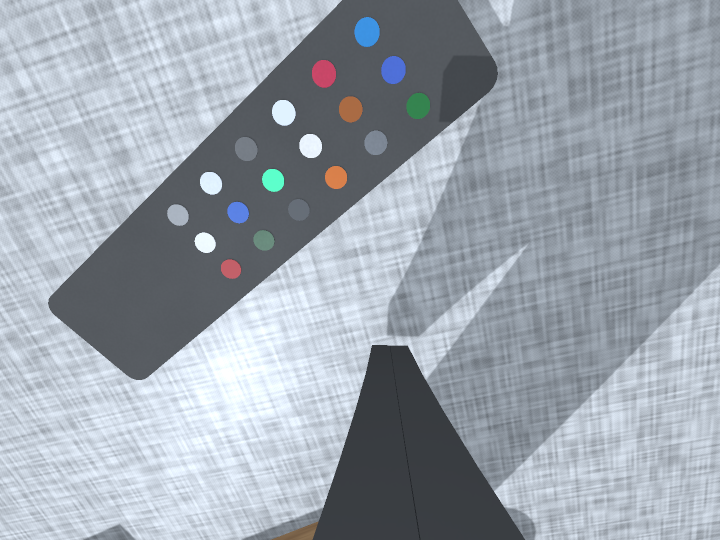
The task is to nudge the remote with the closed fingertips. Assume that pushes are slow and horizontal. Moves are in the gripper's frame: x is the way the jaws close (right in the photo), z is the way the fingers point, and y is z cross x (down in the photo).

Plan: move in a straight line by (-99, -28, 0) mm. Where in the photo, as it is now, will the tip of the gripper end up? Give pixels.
(126, 287)

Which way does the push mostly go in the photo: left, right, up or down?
left

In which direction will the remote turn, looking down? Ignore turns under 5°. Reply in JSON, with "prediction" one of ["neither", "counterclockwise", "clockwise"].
{"prediction": "clockwise"}
